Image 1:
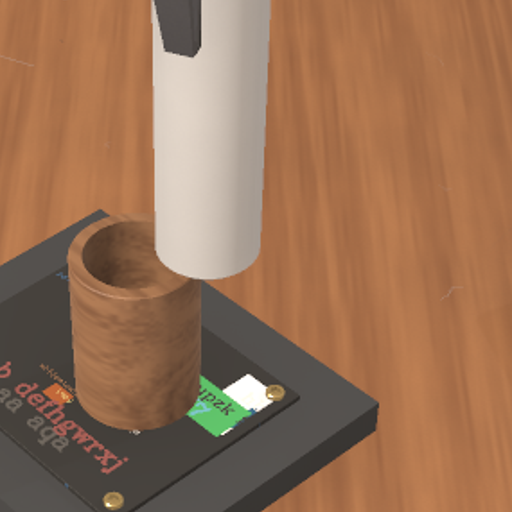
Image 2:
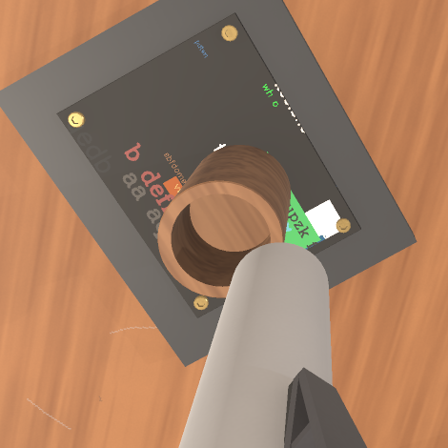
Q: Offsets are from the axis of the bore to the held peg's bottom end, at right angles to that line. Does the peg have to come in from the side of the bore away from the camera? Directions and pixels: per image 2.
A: Yes
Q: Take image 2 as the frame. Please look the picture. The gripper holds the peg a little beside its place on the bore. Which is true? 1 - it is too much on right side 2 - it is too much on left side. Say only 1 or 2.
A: 1
